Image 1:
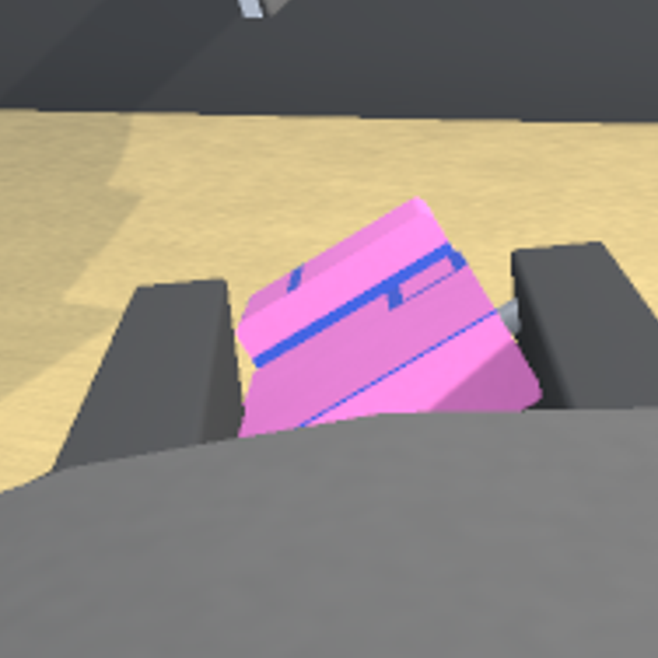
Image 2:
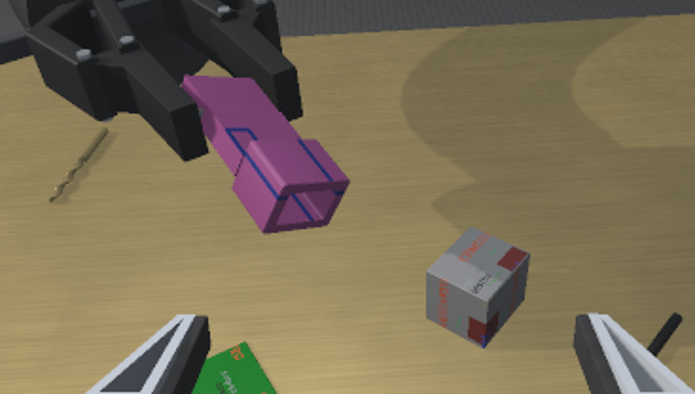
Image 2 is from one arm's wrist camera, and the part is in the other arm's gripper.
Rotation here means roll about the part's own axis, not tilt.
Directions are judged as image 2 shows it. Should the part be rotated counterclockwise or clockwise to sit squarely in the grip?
counterclockwise
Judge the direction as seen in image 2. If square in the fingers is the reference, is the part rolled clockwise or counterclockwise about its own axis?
clockwise
